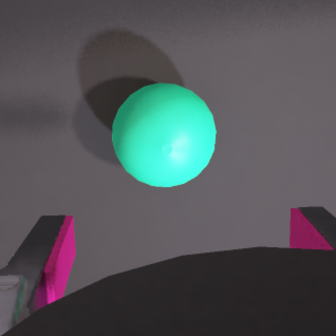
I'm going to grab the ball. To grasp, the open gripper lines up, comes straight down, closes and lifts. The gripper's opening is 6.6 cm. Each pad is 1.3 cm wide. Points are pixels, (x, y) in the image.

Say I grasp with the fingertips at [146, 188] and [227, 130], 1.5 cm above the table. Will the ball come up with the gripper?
No.
